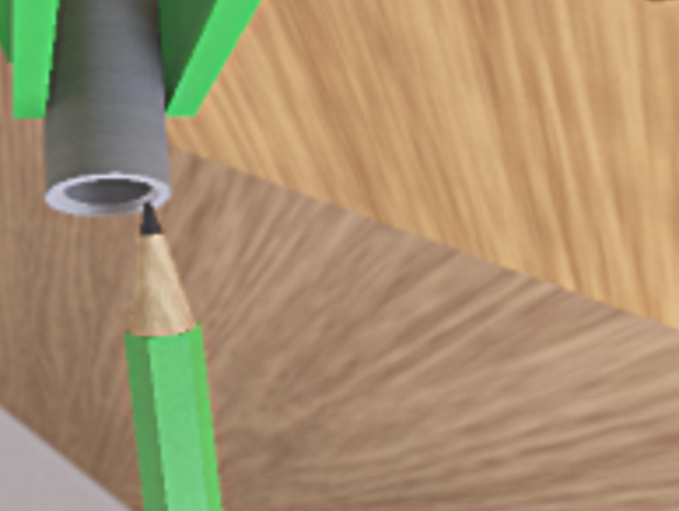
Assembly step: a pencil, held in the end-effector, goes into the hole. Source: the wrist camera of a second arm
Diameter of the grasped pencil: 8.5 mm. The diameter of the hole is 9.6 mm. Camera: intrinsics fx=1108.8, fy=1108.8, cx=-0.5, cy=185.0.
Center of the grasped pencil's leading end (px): [147, 202]
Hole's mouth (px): [107, 196]
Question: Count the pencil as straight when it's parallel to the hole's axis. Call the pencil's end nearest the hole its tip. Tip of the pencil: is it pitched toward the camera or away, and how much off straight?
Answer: Toward, 26°
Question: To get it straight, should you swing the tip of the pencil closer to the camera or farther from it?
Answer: farther
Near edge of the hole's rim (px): [106, 180]
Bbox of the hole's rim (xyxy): [64, 180, 152, 210]
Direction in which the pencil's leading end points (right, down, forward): [-0.12, -0.99, -0.08]
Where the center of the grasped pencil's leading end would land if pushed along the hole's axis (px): [147, 193]
